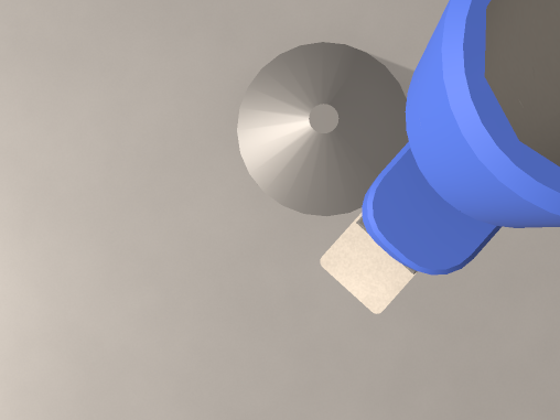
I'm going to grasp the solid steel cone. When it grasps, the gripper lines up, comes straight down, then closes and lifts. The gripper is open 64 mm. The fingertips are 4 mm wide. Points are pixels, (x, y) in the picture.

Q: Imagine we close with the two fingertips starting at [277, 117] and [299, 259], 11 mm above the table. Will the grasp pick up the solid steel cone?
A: No.
